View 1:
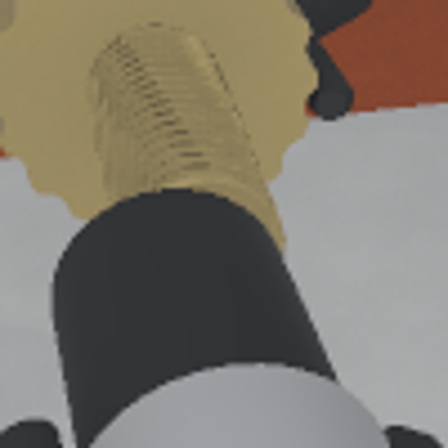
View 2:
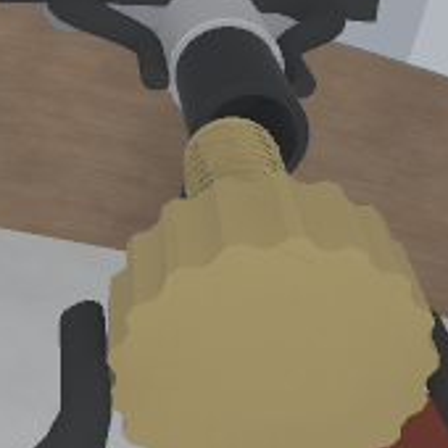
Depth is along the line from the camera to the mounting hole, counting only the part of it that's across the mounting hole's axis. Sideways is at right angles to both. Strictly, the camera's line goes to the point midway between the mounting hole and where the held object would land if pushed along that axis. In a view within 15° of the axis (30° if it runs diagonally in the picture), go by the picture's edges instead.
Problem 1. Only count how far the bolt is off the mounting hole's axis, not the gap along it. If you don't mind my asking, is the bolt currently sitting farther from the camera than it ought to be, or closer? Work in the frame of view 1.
farther
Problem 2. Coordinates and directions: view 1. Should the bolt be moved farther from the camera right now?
No
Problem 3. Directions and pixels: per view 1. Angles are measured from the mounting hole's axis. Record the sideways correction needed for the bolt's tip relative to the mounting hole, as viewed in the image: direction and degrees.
Right, 2.4°
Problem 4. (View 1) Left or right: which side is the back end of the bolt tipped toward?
Right
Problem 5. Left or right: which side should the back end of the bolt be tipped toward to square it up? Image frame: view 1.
Left
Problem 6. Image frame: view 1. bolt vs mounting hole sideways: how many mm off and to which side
4.2 mm, right
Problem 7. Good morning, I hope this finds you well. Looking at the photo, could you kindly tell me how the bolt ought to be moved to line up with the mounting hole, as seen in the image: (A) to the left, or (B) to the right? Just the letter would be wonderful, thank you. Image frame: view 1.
A
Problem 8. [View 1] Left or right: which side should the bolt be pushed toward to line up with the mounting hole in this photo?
left
